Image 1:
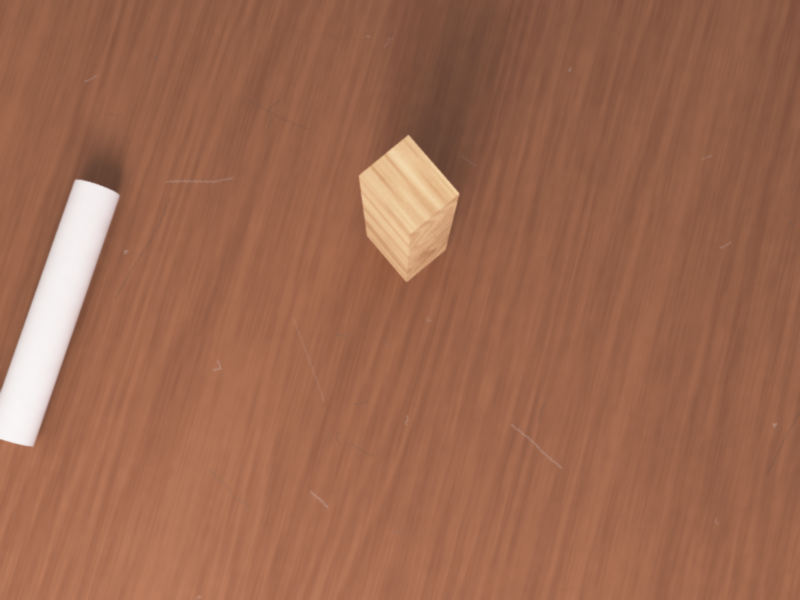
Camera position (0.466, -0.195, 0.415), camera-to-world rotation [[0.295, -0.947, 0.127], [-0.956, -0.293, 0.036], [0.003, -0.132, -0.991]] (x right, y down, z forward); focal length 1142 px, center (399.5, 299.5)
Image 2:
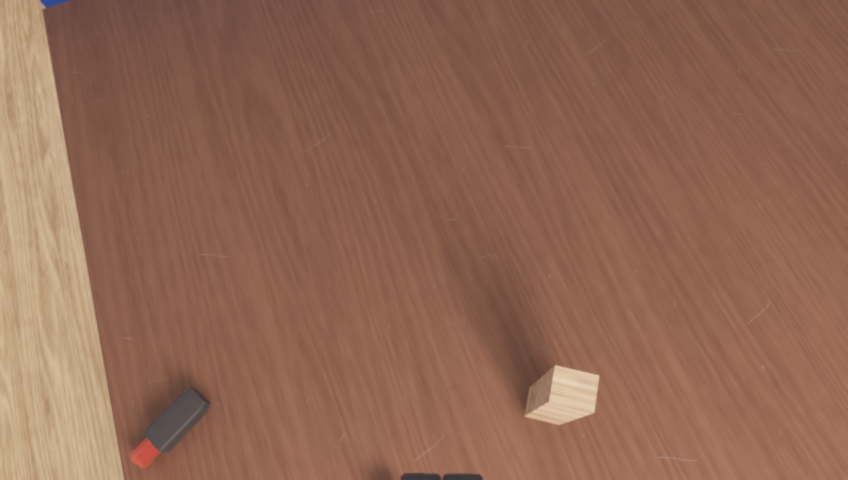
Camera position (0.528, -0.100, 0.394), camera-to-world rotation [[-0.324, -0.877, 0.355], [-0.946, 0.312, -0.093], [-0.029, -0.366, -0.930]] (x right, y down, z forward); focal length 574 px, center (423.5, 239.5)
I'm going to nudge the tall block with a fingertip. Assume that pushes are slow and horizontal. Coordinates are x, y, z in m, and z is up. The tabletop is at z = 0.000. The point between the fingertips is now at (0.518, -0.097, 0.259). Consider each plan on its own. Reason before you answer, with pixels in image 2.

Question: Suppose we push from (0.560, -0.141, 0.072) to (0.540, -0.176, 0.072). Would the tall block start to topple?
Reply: Center of mass: (557, 398)
Path: (492, 379) to (565, 393)
The push is 0.072 m up, and the edge of the base is 0.011 m past the center of mass.
Tipping takes table friction over about 0.2, and most tables have more.
Answer: Yes

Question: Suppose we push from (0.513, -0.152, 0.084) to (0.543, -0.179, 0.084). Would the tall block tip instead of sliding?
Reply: Center of mass: (557, 398)
Path: (548, 459) to (573, 383)
The push is 0.084 m up, and the edge of the base is 0.010 m past the center of mass.
Tipping takes table friction over about 0.1, and most tables have more.
Answer: Yes
